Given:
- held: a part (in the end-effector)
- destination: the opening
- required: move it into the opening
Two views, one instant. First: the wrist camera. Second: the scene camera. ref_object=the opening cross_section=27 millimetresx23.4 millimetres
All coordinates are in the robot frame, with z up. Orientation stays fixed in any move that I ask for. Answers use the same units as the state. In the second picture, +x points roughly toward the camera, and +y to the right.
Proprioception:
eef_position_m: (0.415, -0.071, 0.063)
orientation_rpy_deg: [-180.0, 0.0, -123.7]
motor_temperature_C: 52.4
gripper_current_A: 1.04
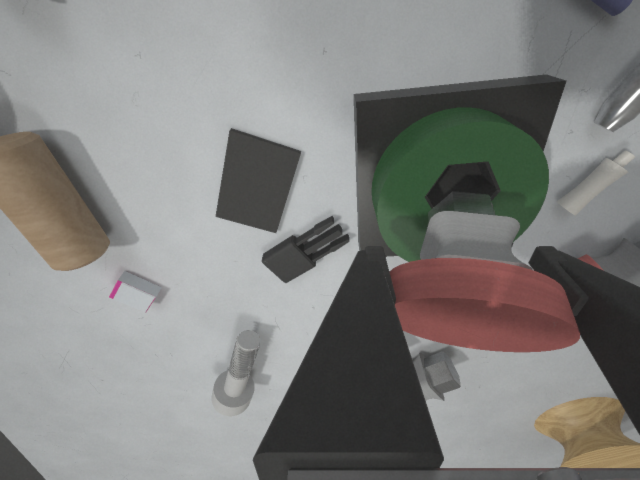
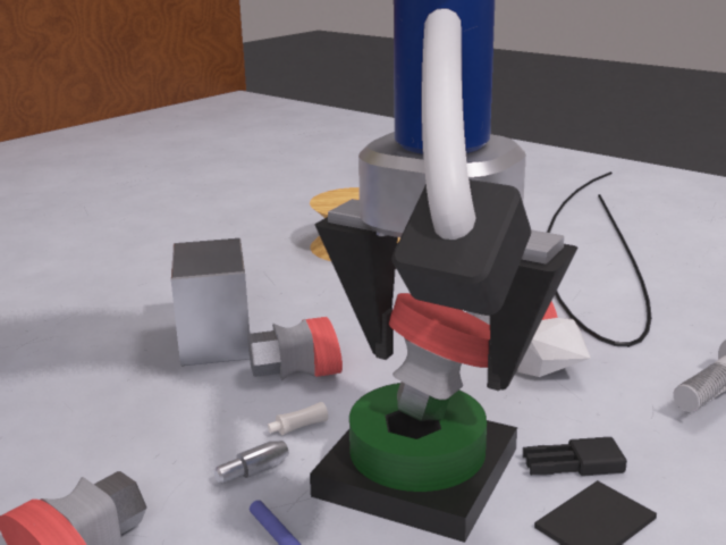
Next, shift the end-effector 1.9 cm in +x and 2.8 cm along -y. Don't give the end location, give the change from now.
(0.019, -0.028, 0.000)
